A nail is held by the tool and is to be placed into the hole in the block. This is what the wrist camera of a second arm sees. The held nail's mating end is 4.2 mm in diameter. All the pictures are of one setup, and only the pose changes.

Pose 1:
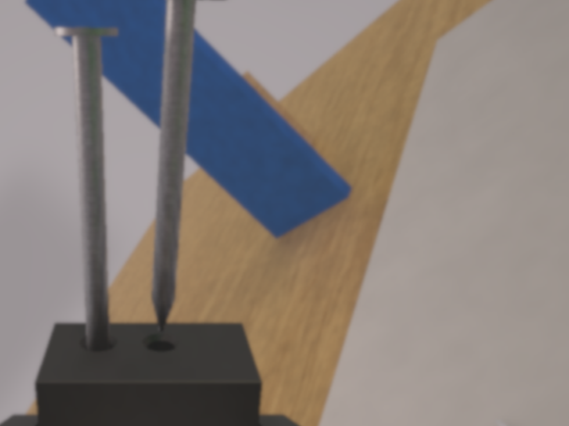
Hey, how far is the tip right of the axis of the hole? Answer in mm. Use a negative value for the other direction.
0.0

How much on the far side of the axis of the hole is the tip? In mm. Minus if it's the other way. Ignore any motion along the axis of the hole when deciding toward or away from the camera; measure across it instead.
0.1
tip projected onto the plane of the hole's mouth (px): [161, 341]

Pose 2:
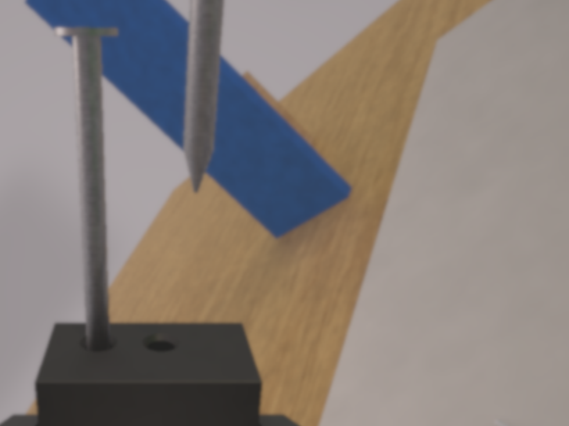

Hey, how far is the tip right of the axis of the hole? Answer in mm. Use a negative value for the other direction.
5.1

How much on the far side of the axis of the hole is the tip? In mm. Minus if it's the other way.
-8.5
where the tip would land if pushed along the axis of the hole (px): [189, 367]

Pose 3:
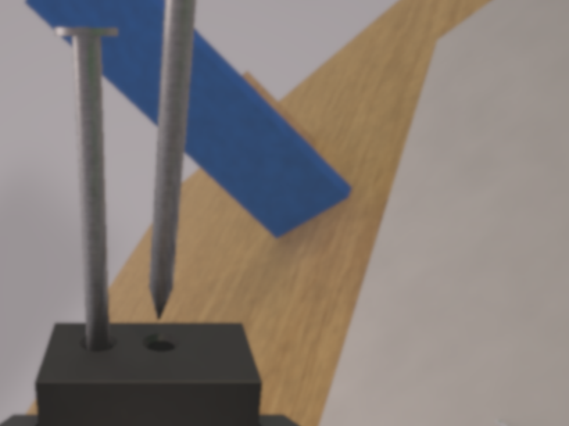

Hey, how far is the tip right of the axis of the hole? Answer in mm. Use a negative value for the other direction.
-0.4

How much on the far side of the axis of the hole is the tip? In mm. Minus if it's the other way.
-1.1
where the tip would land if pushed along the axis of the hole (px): [158, 345]

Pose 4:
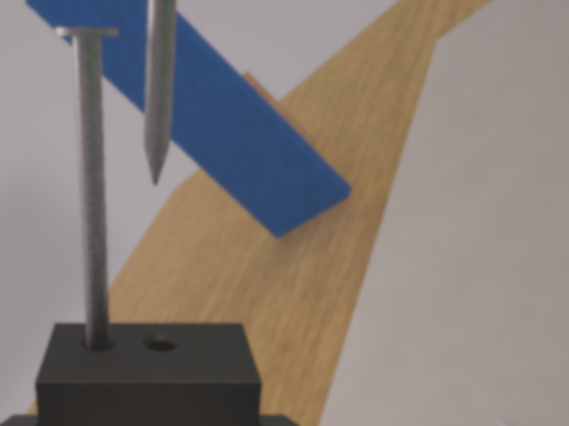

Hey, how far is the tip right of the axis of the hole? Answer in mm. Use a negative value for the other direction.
-1.2

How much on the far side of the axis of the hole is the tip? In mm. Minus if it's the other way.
0.3
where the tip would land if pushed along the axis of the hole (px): [154, 341]

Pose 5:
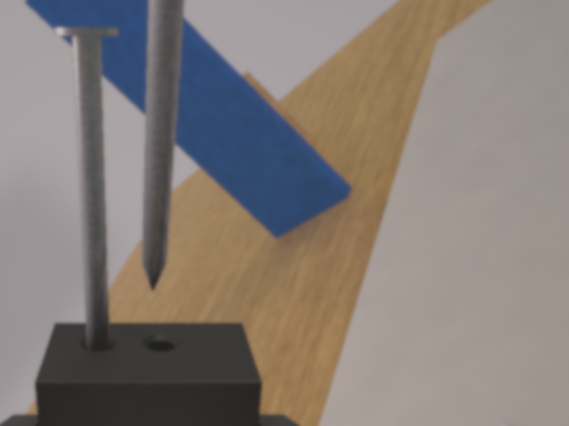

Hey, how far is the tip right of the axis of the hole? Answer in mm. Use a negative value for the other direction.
-1.5

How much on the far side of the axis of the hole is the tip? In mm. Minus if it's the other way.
-1.3
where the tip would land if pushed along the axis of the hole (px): [152, 345]

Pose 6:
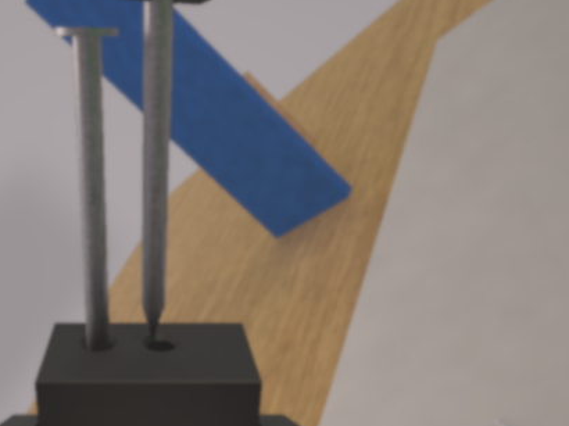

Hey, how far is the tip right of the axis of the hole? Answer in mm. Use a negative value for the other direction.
-1.5

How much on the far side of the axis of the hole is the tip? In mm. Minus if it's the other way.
-0.9
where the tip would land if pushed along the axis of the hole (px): [152, 344]

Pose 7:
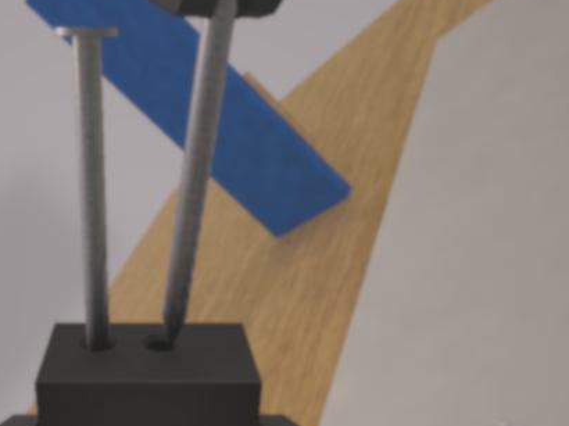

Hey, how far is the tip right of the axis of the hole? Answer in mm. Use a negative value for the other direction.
1.6

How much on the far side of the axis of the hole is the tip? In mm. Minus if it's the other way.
-1.7
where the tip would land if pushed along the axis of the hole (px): [169, 347]

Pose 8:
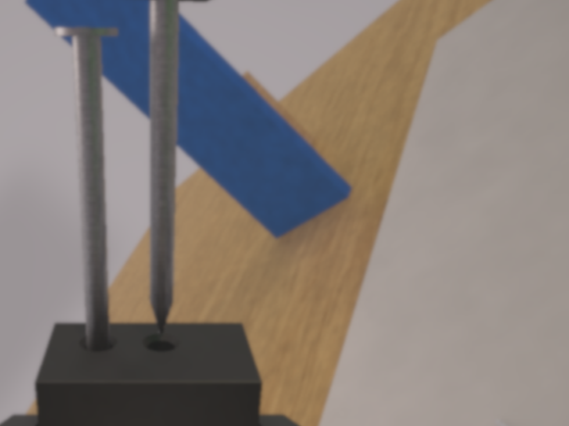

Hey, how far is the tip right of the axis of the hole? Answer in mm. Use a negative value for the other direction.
0.0

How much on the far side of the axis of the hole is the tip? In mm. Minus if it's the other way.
0.0
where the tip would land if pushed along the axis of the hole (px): [161, 342]
